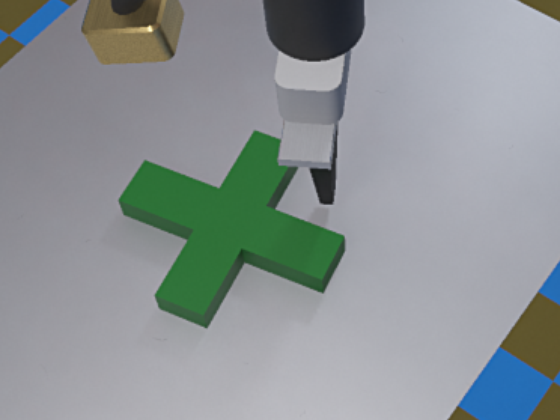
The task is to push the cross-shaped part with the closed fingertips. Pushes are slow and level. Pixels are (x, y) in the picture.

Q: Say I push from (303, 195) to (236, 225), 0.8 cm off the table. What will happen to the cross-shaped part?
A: It slides along with almost no turn.
